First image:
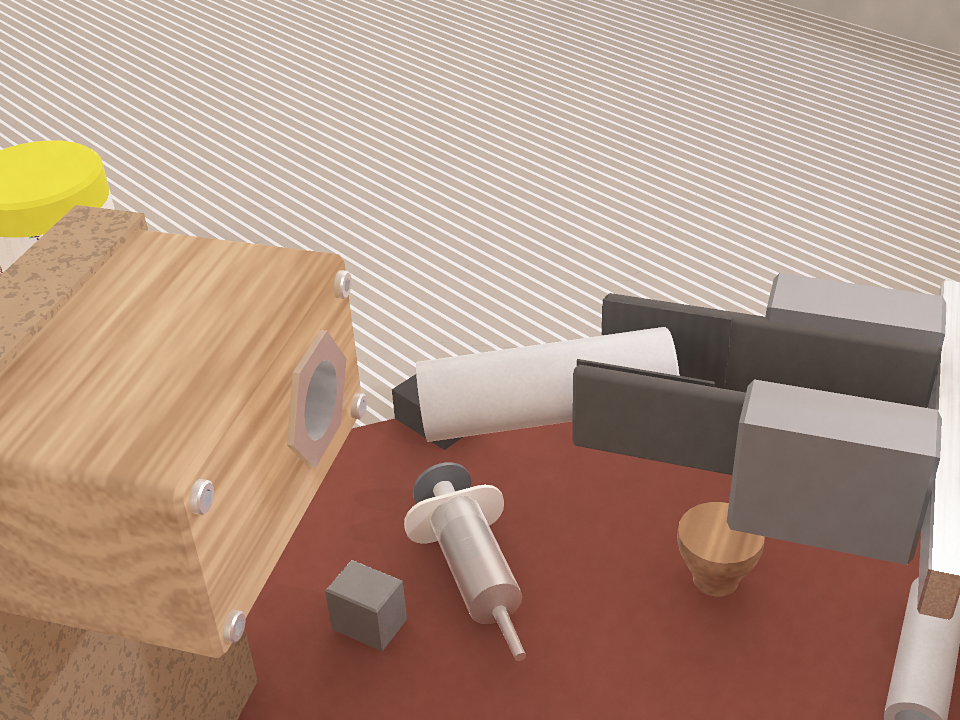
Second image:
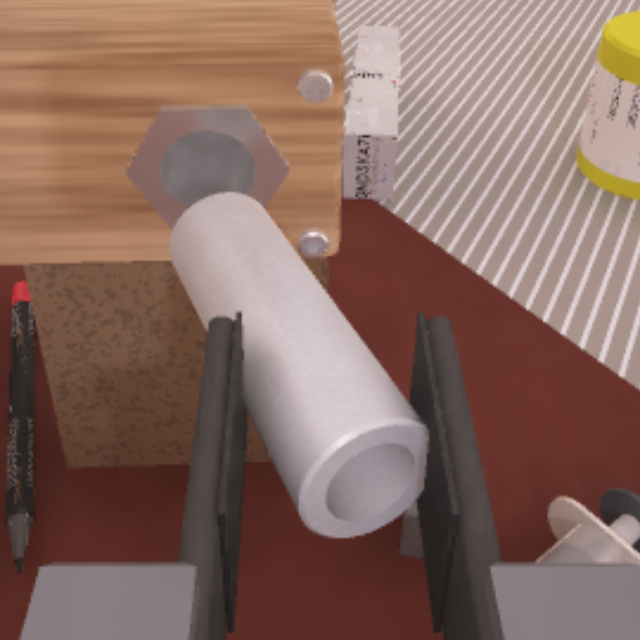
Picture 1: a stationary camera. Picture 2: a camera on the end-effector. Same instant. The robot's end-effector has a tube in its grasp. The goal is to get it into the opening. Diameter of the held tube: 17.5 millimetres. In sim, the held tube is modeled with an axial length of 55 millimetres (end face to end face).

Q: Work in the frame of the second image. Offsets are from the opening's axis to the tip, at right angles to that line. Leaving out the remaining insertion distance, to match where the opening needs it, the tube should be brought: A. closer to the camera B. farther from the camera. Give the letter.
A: B

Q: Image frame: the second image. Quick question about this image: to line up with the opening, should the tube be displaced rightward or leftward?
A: It should be displaced leftward.

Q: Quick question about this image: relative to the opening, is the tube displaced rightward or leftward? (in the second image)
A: It's displaced rightward.

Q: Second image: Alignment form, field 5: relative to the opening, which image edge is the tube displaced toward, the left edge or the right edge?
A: Right edge

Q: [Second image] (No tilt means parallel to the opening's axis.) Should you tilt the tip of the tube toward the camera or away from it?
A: toward

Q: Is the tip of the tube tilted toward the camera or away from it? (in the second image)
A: away

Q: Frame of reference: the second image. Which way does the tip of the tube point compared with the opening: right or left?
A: Left

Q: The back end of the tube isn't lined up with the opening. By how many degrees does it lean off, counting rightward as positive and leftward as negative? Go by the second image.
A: +20°

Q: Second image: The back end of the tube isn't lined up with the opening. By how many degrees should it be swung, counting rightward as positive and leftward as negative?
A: -20°
